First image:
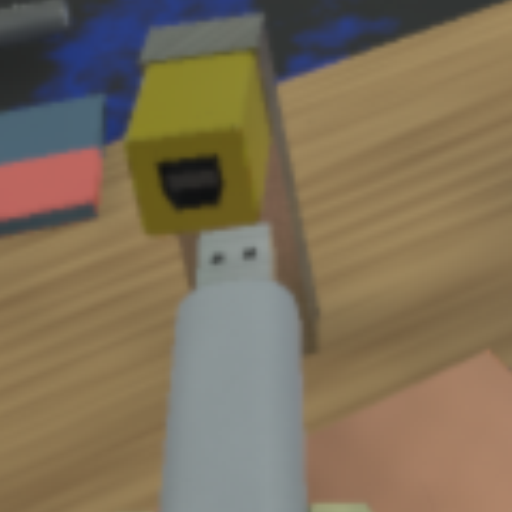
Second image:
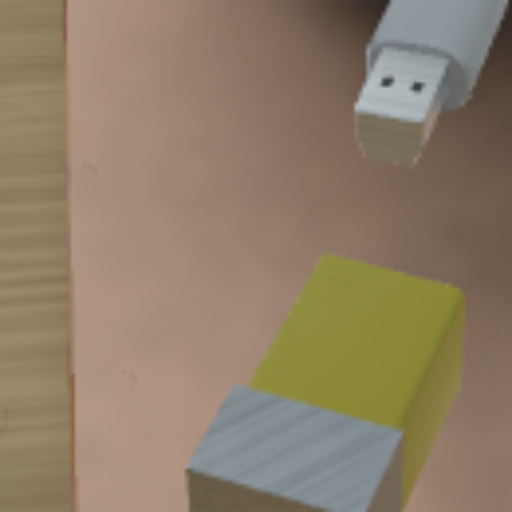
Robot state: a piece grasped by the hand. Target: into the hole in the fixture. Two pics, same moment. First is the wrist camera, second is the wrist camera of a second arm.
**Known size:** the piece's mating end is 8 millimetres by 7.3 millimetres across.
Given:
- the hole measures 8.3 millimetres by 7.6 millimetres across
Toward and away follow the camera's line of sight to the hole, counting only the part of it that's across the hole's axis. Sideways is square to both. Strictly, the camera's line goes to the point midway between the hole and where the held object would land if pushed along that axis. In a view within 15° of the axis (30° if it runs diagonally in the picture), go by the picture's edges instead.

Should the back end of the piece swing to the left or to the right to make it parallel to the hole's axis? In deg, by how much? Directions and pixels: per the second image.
Right, 4 degrees
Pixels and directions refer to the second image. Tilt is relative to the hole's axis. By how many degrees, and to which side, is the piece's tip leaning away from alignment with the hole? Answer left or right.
4 degrees, right
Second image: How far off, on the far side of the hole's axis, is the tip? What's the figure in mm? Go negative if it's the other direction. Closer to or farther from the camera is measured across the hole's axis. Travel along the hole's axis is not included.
0
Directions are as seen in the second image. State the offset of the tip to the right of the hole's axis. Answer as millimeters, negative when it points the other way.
-10
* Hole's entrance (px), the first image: (191, 183)
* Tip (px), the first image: (240, 254)
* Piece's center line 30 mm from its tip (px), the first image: (235, 437)
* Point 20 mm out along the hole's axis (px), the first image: (172, 275)
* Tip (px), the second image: (388, 140)
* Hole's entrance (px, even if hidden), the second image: (392, 319)
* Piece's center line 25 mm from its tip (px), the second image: (445, 13)
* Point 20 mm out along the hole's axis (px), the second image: (454, 198)
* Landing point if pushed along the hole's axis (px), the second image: (312, 273)
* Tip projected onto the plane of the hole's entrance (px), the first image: (255, 150)
